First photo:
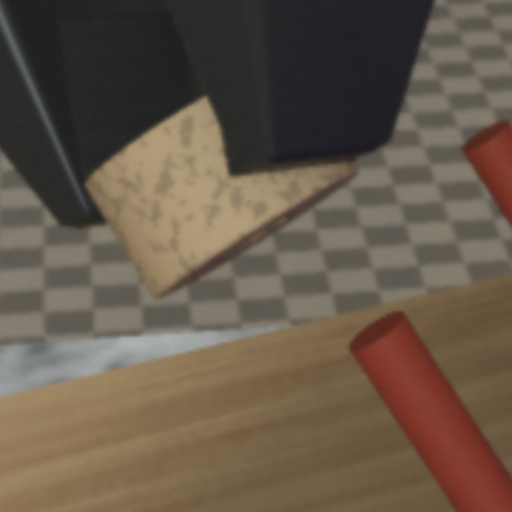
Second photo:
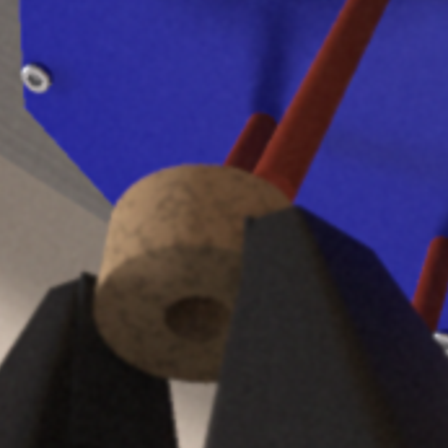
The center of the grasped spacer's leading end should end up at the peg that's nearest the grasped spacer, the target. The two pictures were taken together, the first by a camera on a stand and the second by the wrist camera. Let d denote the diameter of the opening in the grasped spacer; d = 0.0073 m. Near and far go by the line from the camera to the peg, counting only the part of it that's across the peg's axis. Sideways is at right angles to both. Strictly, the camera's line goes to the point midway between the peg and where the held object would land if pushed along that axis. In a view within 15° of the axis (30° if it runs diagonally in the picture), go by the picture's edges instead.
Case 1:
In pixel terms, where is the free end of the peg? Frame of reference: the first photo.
(376, 330)

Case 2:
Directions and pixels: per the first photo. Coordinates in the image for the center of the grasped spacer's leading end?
(258, 235)

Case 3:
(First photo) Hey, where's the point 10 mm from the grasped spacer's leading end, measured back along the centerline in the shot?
(201, 143)

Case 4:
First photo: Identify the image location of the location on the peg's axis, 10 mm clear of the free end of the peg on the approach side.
(319, 243)

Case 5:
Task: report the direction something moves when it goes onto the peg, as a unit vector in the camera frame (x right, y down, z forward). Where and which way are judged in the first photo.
[0.53, 0.84, 0.14]

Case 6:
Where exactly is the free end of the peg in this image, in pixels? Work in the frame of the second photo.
(271, 191)

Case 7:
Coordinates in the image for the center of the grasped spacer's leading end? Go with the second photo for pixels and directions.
(207, 237)

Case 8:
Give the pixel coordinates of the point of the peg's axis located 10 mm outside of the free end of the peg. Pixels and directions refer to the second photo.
(245, 243)

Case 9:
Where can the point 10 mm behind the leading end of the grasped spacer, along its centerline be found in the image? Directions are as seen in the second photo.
(200, 303)

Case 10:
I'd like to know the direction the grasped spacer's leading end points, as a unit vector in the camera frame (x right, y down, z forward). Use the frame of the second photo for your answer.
[0.01, -0.77, 0.64]

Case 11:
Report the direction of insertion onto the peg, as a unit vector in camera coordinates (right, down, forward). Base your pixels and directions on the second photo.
[0.29, -0.72, 0.64]

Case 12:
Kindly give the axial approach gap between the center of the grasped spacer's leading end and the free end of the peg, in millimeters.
14.5 mm

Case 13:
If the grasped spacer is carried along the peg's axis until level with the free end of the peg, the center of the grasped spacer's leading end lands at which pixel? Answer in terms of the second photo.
(248, 160)

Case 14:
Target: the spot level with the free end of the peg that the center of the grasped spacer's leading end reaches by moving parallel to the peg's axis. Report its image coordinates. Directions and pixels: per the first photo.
(343, 363)

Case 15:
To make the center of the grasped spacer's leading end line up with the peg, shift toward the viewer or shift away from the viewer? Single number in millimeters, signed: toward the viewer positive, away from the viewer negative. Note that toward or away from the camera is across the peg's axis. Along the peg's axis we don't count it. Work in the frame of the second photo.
-2.9

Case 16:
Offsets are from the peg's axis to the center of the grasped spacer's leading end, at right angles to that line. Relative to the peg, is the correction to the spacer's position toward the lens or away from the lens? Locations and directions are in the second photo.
Away from the lens

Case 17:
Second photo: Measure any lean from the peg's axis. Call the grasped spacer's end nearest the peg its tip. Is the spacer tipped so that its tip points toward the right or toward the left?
Its tip points toward the left.

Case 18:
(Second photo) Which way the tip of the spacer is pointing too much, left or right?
It points too much to the left.

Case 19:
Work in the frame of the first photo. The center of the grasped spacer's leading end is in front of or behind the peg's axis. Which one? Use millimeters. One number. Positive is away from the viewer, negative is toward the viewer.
-2.9
